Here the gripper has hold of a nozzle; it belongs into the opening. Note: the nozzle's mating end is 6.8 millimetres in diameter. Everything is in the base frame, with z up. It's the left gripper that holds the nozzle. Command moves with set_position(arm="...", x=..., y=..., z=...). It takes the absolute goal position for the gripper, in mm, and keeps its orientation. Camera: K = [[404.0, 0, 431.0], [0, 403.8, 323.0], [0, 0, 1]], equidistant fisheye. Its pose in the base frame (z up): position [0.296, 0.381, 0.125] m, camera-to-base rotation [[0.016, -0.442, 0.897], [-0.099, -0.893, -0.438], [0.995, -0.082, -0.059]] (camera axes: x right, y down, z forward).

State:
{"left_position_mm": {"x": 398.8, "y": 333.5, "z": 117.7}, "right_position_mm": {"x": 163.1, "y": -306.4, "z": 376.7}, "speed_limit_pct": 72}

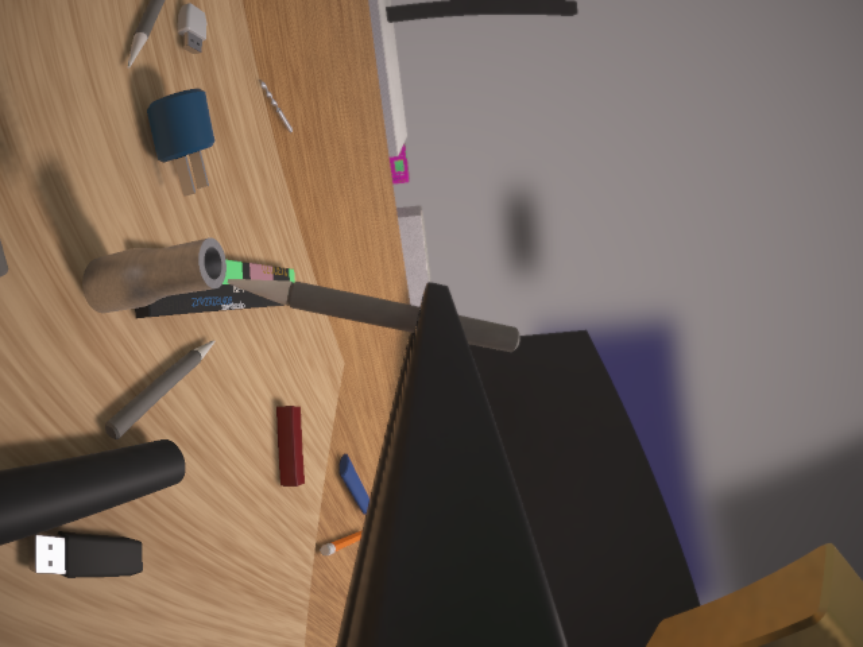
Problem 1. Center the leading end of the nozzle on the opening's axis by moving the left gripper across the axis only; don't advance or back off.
set_position(arm="left", x=409.6, y=336.7, z=117.7)

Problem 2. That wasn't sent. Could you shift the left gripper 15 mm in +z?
set_position(arm="left", x=398.8, y=333.5, z=132.7)
